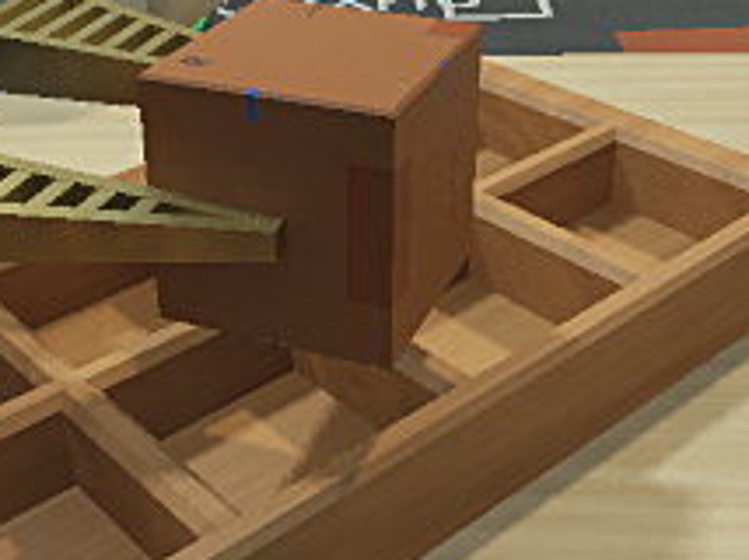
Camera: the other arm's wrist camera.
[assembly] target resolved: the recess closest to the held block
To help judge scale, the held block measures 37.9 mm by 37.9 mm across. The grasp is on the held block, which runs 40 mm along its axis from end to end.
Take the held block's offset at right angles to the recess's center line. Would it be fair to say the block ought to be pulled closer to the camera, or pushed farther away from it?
pulled
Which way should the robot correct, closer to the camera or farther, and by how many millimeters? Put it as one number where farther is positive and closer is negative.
-8 mm
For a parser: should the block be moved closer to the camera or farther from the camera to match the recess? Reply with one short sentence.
It should be moved closer to the camera.
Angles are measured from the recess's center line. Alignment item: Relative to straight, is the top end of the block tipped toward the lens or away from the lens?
The top end is tipped 2° away from the lens.
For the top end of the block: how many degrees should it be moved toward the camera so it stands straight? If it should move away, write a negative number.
+2°
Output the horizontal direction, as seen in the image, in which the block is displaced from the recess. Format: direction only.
right
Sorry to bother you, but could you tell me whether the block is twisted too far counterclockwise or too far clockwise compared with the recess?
Counterclockwise
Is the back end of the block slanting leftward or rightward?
It slants rightward.
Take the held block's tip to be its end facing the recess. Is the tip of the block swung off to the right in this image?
No.
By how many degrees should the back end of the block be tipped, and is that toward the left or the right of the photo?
2°, toward the left.
